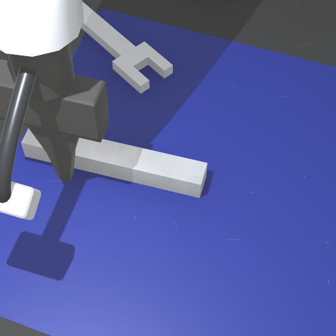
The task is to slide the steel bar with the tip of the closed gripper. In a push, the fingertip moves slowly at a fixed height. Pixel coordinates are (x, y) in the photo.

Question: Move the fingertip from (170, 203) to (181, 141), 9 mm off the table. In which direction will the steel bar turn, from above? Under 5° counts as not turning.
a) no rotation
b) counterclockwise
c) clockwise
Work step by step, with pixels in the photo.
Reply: In the photo, it goes mostly up.
The center of mass is at (113, 159).
The push's line passes right of the center of mass.
Pushing up, right of the center of mass, turns it counterclockwise.
Answer: b
